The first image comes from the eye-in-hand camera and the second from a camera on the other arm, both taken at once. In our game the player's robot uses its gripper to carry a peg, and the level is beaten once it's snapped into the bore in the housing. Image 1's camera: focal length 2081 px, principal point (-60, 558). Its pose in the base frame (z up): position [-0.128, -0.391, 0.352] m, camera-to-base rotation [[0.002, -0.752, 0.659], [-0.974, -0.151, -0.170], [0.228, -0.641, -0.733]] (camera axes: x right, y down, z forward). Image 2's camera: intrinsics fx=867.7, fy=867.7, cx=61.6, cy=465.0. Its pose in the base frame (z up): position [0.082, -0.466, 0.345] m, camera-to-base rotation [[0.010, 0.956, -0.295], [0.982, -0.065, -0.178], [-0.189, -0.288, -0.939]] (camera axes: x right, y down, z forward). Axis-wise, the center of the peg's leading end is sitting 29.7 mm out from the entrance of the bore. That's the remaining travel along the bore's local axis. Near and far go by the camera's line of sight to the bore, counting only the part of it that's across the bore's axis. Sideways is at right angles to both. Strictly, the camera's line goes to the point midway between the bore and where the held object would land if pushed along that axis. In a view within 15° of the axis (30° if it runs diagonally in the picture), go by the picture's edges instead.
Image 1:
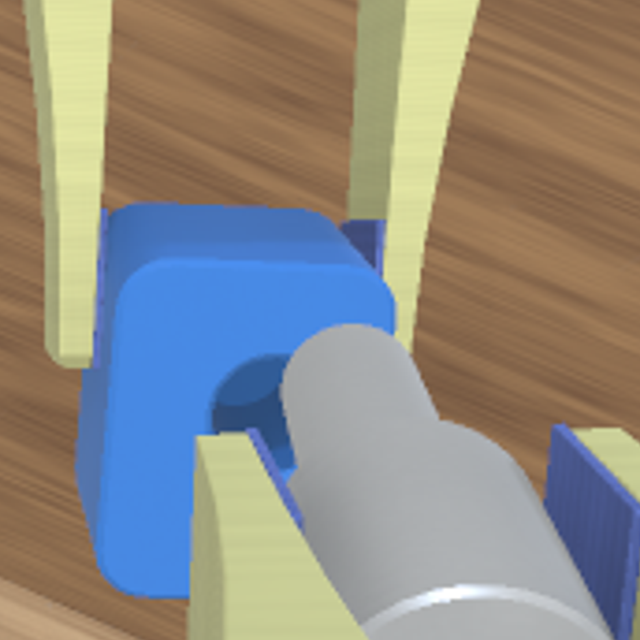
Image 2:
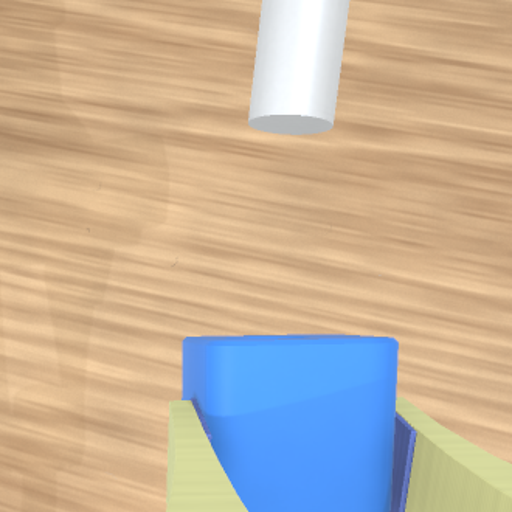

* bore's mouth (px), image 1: (273, 418)
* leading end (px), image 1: (349, 389)
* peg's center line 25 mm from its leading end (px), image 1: (383, 489)
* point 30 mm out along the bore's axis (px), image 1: (332, 525)
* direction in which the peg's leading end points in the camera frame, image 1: [0.08, -0.38, 0.92]
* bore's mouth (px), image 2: (265, 337)
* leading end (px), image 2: (290, 125)
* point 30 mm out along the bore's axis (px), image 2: (270, 140)
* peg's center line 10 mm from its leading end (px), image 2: (299, 49)
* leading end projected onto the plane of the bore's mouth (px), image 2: (284, 339)
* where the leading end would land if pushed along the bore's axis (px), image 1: (287, 298)

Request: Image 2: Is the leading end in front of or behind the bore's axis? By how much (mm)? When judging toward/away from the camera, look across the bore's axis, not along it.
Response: 12.1 mm in front

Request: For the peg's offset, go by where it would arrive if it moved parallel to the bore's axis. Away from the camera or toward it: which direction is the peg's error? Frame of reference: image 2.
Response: Toward the camera.

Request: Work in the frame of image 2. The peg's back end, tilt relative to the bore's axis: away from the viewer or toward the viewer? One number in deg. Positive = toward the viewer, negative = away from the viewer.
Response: -2

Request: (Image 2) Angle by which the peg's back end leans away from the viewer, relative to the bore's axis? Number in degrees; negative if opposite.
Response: 2

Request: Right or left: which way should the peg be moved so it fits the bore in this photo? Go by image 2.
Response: left

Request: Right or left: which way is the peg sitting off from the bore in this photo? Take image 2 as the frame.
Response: right

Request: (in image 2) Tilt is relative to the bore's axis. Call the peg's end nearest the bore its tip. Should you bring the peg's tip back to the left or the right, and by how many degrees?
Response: The right, 6°

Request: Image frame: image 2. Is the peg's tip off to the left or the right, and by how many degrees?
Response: The left, 6°
